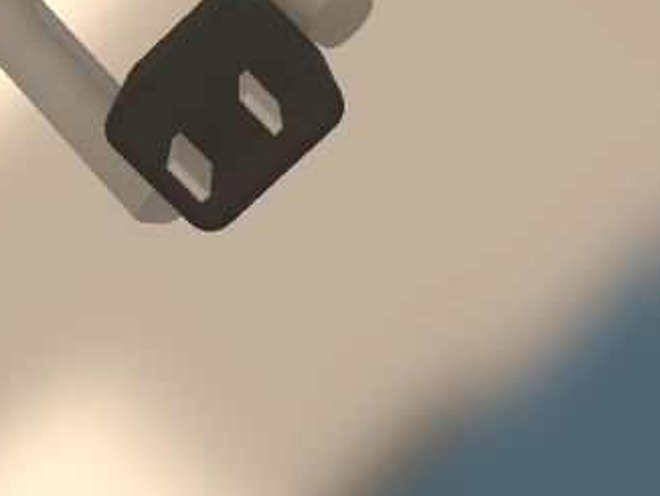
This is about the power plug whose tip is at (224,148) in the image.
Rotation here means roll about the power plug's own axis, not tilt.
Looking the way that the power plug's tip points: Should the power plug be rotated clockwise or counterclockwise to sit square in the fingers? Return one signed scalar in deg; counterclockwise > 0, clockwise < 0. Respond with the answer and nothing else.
-4.4

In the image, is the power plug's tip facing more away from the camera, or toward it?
Toward

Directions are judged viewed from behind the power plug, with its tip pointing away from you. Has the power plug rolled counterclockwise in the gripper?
Yes
